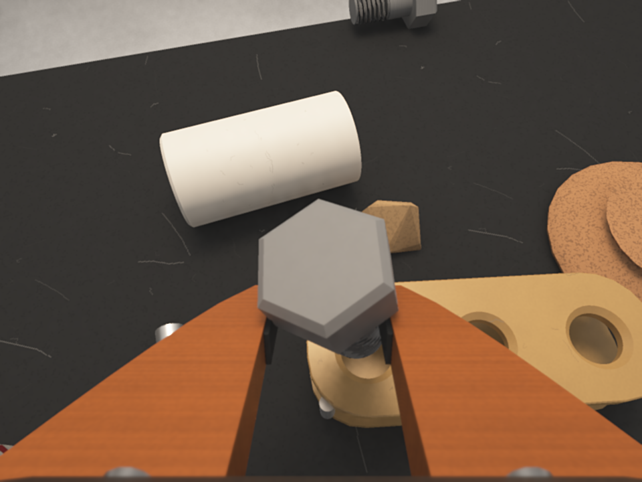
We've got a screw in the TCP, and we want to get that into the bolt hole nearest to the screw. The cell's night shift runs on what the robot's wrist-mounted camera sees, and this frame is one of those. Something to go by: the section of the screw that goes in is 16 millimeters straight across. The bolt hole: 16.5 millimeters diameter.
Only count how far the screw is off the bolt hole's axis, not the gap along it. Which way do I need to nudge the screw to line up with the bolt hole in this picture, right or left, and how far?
Right, 4.2 mm
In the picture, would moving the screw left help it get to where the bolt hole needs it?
No
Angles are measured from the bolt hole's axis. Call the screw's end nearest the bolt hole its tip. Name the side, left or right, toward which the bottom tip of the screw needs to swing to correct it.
left
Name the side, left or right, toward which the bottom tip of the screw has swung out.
right
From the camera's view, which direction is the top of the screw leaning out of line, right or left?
Left
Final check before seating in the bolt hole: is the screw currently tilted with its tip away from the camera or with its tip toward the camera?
It is tilted with its tip 3.6° away from the camera.
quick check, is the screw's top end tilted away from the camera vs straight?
no
